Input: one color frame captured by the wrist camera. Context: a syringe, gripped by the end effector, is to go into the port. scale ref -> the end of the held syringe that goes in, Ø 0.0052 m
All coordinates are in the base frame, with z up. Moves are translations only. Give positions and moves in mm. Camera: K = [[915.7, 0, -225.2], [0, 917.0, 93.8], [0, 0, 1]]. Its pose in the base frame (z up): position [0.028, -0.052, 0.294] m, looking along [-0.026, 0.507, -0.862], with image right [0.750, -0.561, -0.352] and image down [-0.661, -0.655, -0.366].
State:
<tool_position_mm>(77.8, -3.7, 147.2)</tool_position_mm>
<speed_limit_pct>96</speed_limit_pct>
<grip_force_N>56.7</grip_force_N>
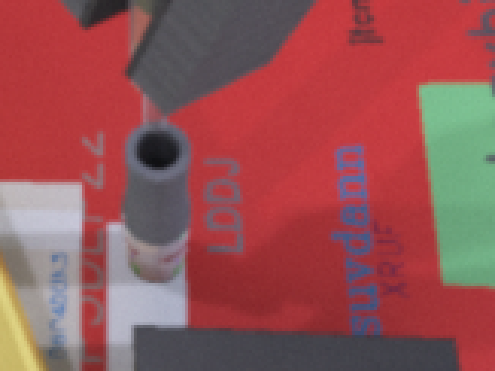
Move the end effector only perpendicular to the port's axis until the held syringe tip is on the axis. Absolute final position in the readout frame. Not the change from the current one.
(75.5, -6.8, 147.2)
